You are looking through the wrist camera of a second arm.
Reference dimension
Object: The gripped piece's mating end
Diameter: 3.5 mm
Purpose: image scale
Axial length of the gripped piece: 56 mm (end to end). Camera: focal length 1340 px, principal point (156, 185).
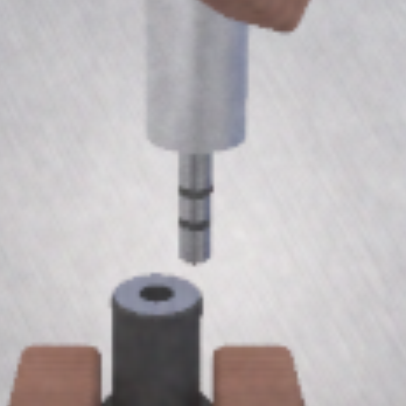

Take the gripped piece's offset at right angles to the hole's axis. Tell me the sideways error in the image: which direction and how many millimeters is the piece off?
Right, 4.0 mm
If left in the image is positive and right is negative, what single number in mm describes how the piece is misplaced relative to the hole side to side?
-4.0 mm
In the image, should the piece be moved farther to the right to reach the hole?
No
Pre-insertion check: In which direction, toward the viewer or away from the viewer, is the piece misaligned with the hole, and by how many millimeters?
Toward the viewer, 6.1 mm
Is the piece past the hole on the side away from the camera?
No
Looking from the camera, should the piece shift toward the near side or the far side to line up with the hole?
Far side
